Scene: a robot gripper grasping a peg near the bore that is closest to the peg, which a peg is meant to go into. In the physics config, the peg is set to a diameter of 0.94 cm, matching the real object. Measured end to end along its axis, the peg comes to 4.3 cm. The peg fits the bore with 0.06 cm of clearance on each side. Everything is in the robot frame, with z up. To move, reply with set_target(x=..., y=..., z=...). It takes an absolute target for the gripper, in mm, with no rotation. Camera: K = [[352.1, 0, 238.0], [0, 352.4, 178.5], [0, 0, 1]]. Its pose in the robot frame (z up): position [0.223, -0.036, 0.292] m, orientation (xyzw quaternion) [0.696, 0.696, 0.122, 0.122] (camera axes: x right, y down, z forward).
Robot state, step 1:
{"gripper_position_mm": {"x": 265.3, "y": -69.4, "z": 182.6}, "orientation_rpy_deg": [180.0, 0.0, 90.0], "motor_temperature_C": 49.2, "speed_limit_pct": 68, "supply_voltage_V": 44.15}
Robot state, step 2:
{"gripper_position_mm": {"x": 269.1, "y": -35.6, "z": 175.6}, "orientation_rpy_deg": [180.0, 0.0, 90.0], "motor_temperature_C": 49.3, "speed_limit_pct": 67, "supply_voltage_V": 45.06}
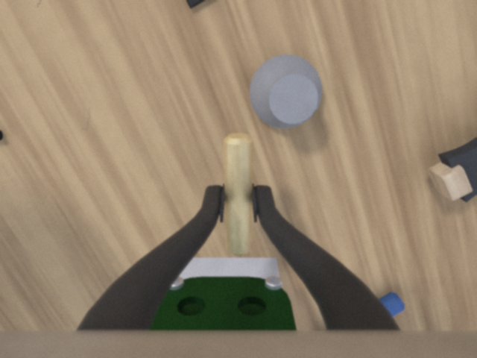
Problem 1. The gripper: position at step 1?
{"x": 265.3, "y": -69.4, "z": 182.6}
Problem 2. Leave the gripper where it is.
set_target(x=269.1, y=-35.6, z=175.6)
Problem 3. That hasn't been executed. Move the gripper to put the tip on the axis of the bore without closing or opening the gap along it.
set_target(x=269.1, y=-30.8, z=181.5)
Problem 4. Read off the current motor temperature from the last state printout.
49.3 C
